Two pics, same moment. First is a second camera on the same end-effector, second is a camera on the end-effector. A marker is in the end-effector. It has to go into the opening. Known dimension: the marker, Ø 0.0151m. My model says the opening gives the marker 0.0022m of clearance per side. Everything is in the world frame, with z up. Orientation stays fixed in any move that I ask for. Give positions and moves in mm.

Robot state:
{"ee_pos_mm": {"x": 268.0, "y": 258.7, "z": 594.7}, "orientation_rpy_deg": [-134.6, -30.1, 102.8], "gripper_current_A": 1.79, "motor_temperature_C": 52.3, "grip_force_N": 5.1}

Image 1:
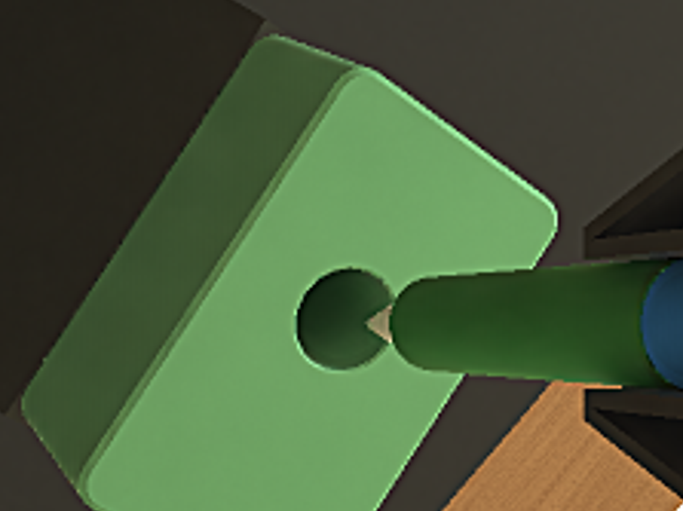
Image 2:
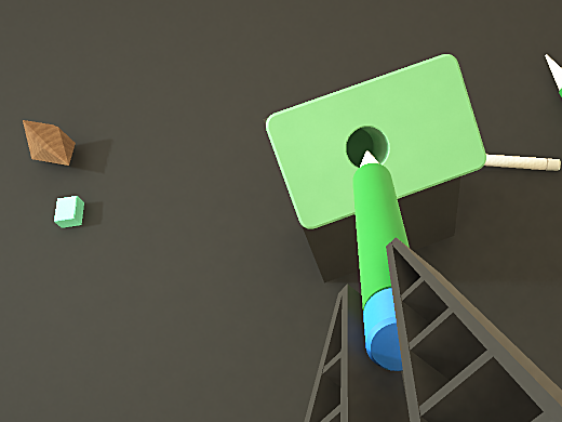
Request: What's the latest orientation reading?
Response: [-134.6, -30.1, 102.8]
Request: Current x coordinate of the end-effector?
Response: 268.0 mm
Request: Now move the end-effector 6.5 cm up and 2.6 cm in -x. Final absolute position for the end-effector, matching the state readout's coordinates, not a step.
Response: {"x": 242.0, "y": 258.7, "z": 659.7}
